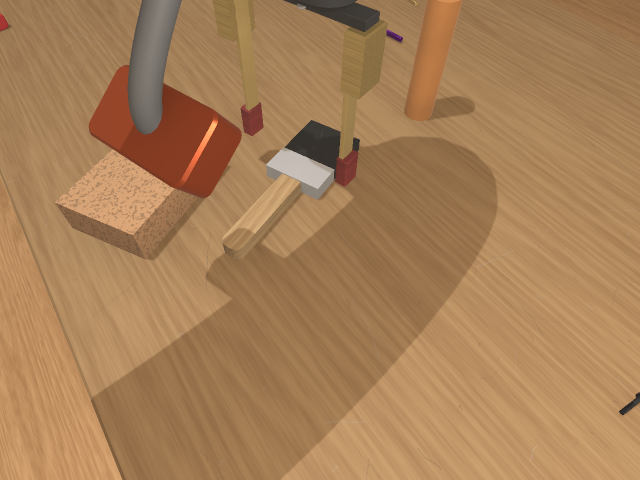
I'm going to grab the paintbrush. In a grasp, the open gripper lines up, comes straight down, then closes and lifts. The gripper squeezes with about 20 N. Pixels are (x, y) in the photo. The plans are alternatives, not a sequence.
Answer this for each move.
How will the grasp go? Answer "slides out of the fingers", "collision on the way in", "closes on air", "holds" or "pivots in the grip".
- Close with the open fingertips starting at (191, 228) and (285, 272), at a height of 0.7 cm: holds
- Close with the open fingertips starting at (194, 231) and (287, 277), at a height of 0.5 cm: holds
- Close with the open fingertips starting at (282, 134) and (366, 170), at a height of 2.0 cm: closes on air
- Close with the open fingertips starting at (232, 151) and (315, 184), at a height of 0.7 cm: collision on the way in
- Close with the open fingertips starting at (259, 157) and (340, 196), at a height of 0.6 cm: holds
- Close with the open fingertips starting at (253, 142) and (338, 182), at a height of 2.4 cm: closes on air
